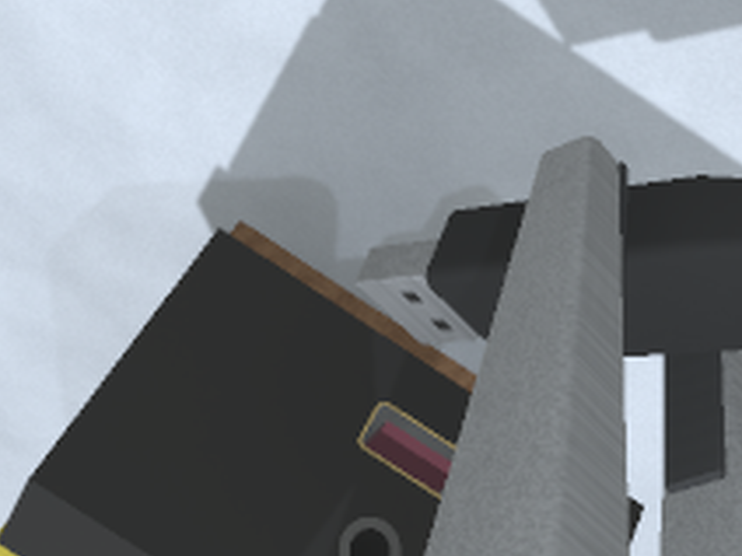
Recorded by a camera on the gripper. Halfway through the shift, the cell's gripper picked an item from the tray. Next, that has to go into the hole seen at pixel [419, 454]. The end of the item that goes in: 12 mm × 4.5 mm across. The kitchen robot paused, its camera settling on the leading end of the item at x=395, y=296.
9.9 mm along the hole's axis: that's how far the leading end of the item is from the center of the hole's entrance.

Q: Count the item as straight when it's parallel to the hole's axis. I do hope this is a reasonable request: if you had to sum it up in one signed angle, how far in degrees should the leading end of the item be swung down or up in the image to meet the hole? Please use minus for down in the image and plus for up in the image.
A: -11°

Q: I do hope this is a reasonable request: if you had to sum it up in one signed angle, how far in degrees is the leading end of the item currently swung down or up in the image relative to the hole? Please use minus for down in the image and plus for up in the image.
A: +11°

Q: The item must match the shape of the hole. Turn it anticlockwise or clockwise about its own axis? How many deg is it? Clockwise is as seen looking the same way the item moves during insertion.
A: Clockwise, 9 degrees

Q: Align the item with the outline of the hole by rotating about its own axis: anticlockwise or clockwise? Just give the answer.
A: Clockwise

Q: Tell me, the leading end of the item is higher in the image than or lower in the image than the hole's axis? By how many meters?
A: Higher, 0.0122 m

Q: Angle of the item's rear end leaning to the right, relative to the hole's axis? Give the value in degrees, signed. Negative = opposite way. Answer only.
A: 28
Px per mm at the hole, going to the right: 8.8
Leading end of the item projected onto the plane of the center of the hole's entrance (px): x=365, y=332
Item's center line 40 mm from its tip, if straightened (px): x=554, y=108
